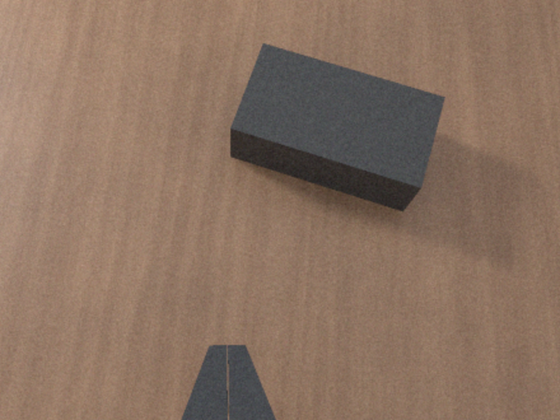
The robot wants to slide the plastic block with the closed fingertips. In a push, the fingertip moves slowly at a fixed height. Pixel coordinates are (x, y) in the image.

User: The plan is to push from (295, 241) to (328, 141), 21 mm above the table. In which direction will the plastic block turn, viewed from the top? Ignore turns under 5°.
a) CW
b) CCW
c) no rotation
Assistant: c
